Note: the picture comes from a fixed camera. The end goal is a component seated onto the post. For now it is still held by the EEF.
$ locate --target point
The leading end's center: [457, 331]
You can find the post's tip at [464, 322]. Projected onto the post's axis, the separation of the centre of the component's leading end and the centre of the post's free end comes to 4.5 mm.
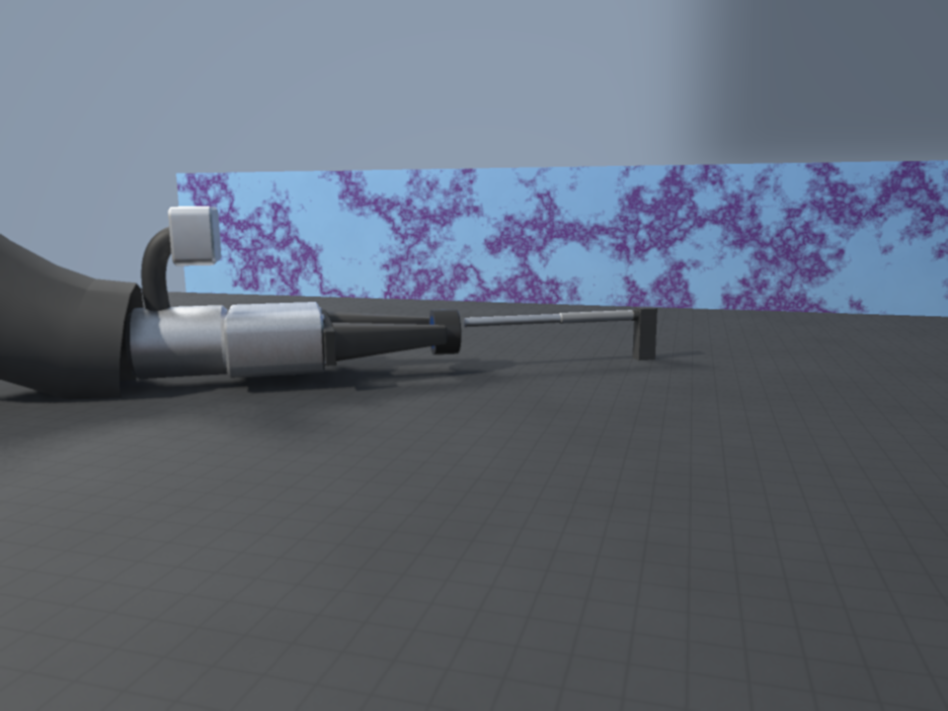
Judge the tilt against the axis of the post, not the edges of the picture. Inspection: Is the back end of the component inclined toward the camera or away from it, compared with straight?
The back end is inclined 2.3° away from the camera.

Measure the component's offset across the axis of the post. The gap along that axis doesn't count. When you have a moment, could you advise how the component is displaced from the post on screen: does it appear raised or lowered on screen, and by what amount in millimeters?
Lowered, 5.6 mm

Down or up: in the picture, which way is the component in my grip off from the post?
down

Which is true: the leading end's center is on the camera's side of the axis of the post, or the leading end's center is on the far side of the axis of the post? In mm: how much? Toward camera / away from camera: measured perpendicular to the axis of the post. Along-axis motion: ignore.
Hard to tell from this view: probably between 3.0 mm to the camera's side and 9.0 mm to the far side. A closer look or another angle would help.

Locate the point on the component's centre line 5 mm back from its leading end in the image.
[450, 331]

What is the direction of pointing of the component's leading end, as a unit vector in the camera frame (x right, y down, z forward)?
[0.98, -0.05, 0.20]

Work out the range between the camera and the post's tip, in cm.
49.5 cm

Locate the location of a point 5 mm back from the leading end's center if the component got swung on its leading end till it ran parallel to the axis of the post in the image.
[450, 331]

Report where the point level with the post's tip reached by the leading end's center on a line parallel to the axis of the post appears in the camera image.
[464, 331]
